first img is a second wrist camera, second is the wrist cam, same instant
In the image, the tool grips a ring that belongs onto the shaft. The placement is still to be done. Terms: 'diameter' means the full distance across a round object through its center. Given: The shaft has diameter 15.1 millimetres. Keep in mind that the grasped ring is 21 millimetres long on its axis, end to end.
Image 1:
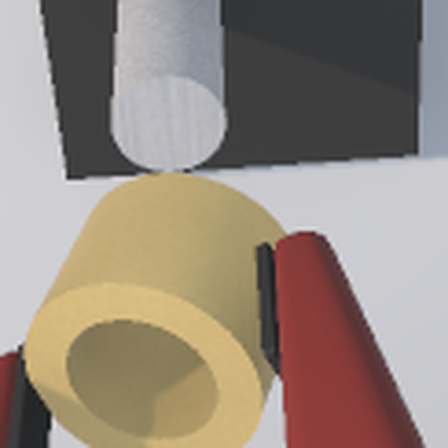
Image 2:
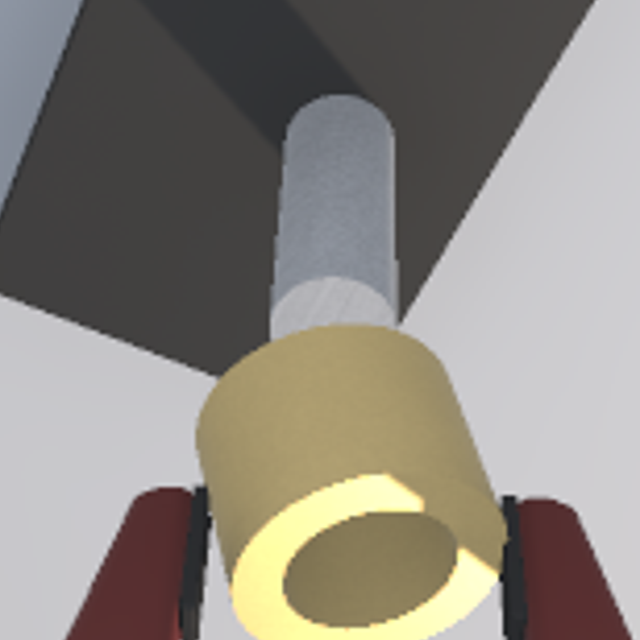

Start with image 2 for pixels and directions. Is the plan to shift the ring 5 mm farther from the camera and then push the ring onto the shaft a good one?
No. Tilt the ring's rear end 14° left and 7° closer to the camera, pivoting on its leading end. Then make that move, and slide it straight on.
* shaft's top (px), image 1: [168, 125]
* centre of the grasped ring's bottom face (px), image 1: [191, 266]
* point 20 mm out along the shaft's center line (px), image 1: [167, 216]
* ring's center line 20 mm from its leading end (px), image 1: [144, 374]
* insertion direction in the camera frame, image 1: [0.03, -0.66, 0.75]
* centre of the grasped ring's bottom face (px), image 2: [324, 421]
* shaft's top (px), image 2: [333, 330]
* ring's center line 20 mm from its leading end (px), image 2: [368, 561]
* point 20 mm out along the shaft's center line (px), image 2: [329, 434]
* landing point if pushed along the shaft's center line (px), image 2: [330, 293]
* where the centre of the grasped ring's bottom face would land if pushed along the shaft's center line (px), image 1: [190, 152]
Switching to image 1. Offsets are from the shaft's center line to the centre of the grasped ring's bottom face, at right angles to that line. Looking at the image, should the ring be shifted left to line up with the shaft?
Yes
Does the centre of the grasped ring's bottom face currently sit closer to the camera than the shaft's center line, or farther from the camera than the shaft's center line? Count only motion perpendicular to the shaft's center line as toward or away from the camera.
farther
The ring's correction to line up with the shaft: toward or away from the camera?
Toward
